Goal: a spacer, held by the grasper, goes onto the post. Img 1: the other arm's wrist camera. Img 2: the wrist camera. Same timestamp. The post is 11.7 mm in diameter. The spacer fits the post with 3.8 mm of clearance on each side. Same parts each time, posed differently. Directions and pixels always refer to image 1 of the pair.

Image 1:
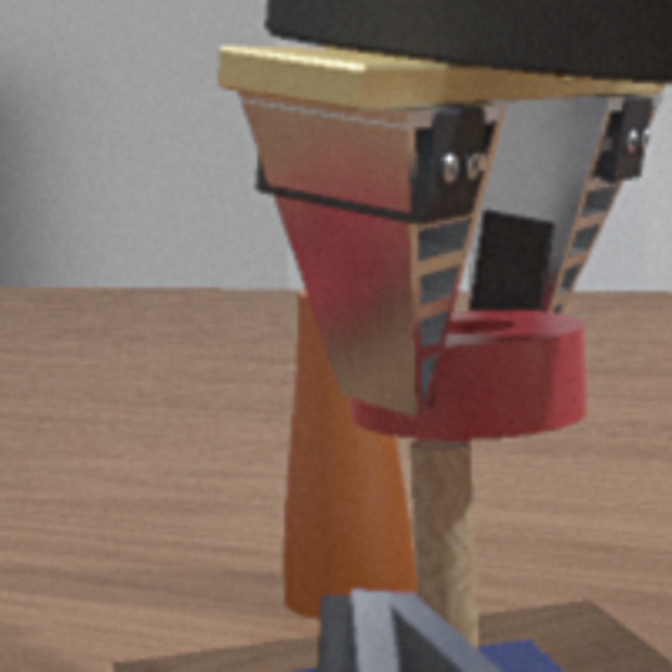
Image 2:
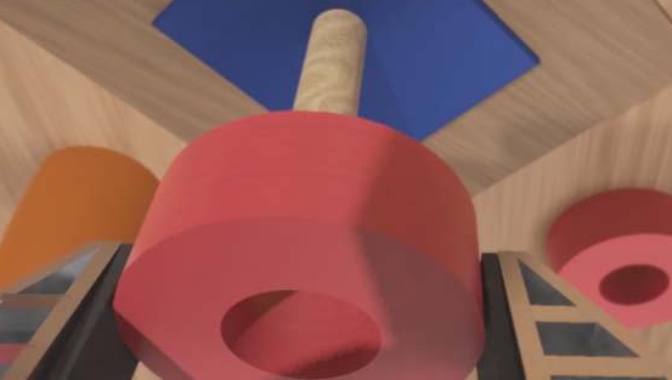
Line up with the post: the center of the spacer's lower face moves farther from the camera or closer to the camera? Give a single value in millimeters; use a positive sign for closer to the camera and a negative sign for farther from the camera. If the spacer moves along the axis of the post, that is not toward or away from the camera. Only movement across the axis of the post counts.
-6.4
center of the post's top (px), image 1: (440, 443)
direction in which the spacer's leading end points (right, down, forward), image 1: [0.05, 0.99, 0.10]
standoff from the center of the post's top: 7.1 mm

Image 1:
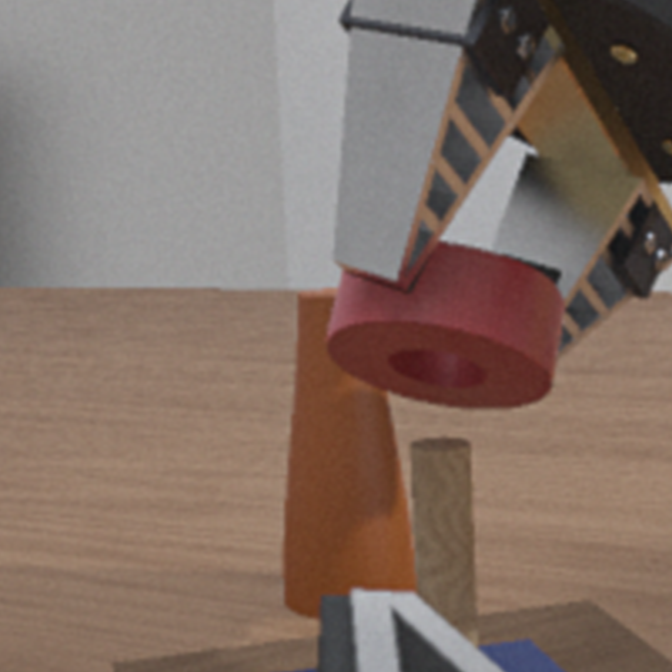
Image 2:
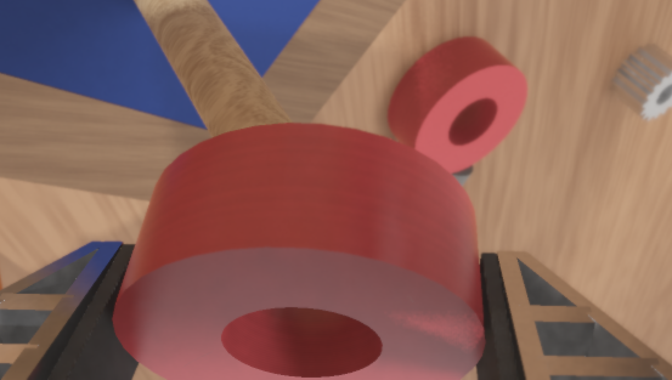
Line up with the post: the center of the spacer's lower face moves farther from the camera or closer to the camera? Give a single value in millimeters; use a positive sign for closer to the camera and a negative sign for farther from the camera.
-0.3
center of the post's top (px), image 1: (440, 443)
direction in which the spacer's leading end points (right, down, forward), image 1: [-0.22, 0.90, -0.39]
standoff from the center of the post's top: 14.7 mm

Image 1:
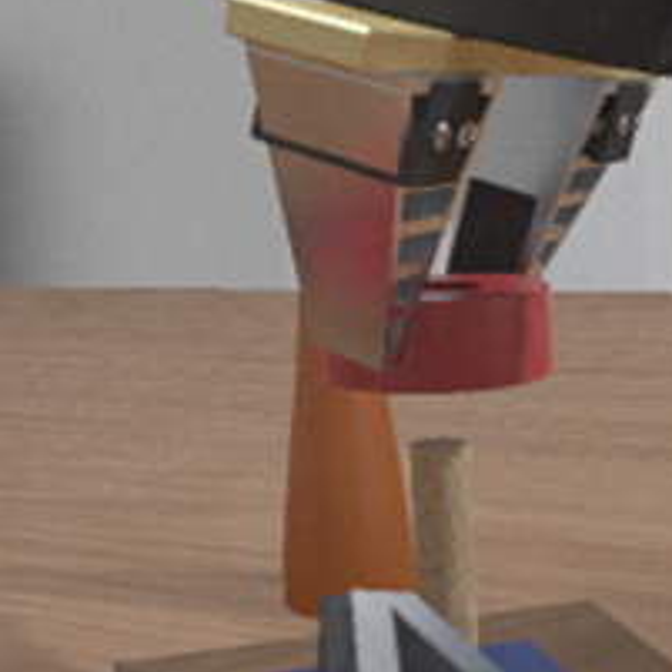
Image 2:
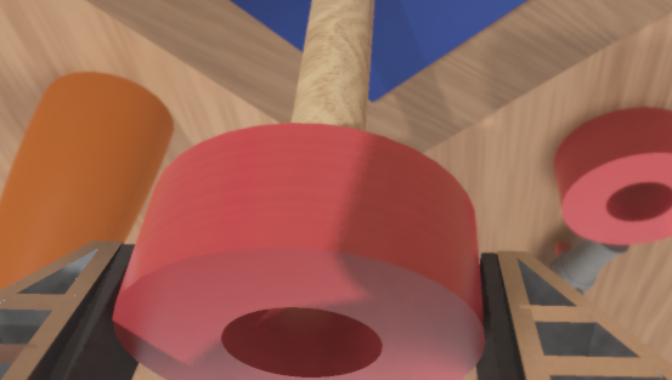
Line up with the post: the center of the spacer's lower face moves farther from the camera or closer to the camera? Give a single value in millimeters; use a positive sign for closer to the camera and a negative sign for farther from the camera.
0.0
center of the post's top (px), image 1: (440, 443)
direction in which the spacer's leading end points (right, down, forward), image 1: [0.05, 0.99, 0.10]
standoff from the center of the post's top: 14.0 mm

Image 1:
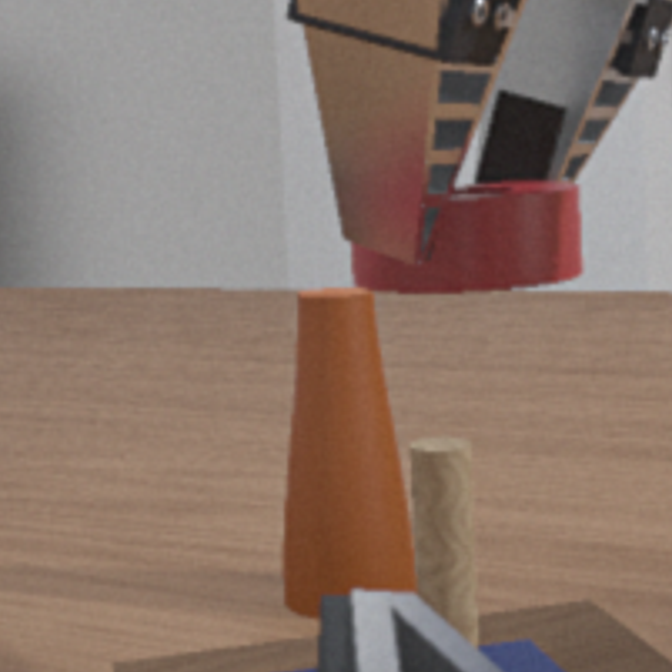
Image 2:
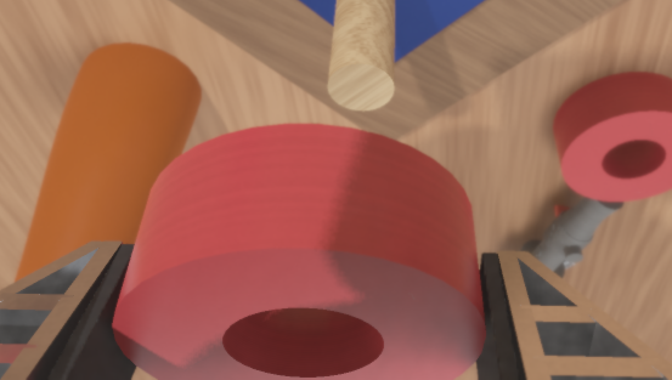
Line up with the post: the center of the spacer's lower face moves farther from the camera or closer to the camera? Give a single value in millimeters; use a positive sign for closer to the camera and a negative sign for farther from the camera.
2.6
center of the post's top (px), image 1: (440, 443)
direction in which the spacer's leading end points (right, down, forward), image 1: [0.06, 0.99, 0.11]
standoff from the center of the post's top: 31.7 mm

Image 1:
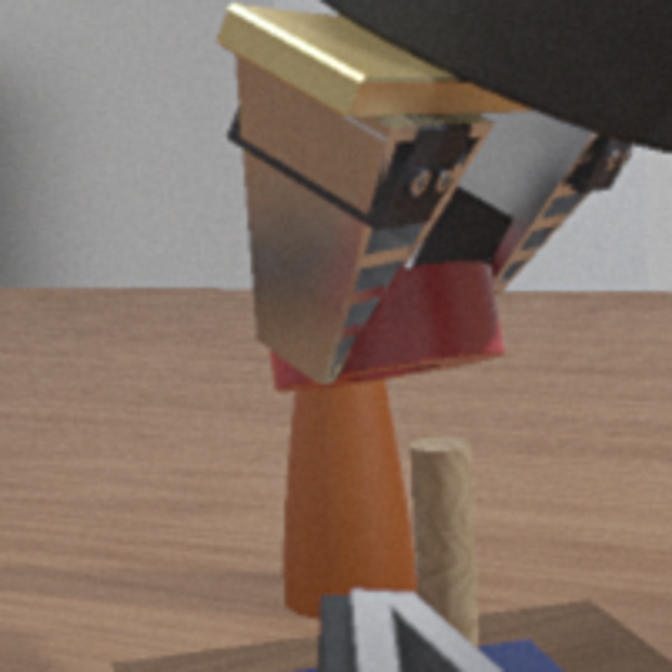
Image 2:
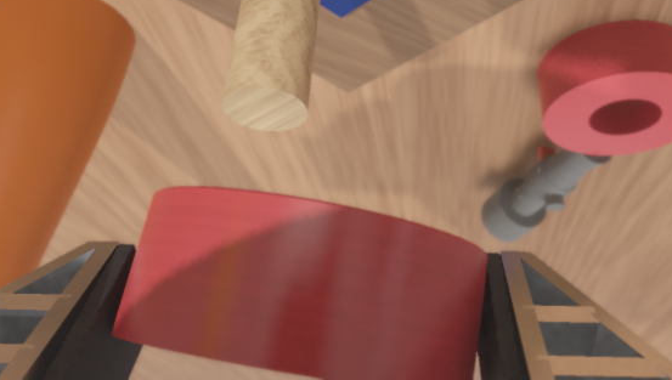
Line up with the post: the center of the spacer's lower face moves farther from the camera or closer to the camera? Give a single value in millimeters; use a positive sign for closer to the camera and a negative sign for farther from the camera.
-5.3
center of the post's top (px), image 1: (440, 443)
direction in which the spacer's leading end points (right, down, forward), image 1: [0.16, 0.98, -0.14]
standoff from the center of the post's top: 15.1 mm
